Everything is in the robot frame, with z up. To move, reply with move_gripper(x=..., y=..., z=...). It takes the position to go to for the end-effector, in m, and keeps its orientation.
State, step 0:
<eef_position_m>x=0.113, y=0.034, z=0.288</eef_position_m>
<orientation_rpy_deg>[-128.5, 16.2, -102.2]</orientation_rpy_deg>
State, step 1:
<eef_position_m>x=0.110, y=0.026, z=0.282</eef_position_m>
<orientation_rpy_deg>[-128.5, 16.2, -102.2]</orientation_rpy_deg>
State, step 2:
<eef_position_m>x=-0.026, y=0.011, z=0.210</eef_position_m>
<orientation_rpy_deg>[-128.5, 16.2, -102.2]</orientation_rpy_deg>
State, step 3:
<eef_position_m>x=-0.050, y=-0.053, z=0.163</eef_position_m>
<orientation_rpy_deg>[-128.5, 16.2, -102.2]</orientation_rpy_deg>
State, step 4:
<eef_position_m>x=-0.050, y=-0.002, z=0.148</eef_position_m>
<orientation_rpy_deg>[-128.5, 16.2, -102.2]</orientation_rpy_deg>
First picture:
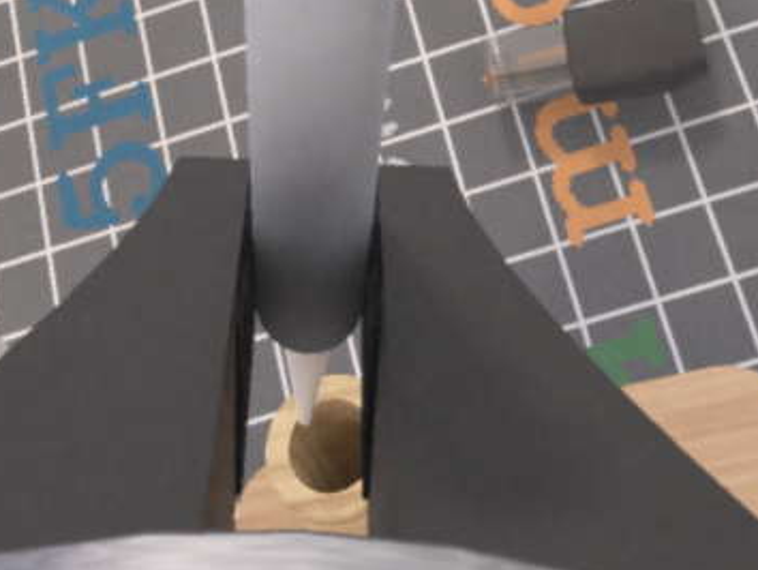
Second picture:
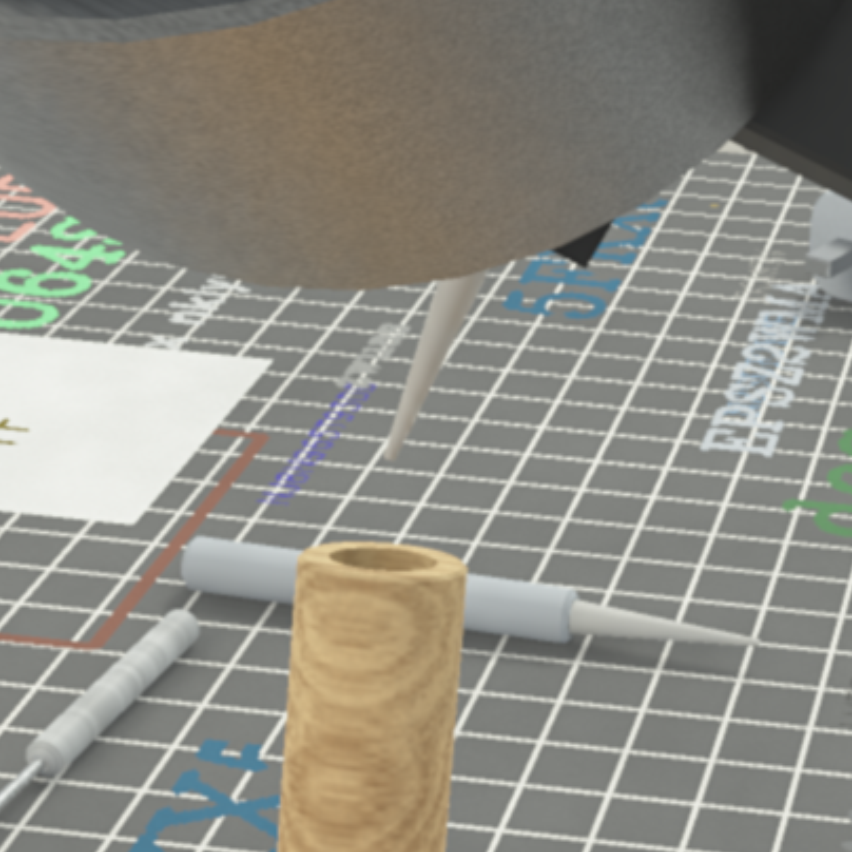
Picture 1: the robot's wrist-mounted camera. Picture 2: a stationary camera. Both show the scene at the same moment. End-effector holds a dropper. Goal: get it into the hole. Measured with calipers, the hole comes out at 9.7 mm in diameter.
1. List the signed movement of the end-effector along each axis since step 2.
x=-0.024, y=-0.013, z=-0.062

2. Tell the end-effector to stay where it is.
move_gripper(x=-0.050, y=-0.002, z=0.148)
